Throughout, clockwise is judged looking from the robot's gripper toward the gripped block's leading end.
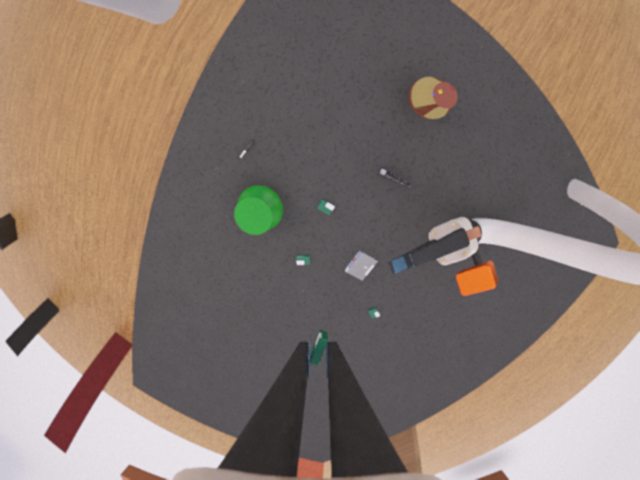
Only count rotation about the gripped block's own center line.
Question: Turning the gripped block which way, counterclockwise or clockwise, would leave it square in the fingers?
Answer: Counterclockwise
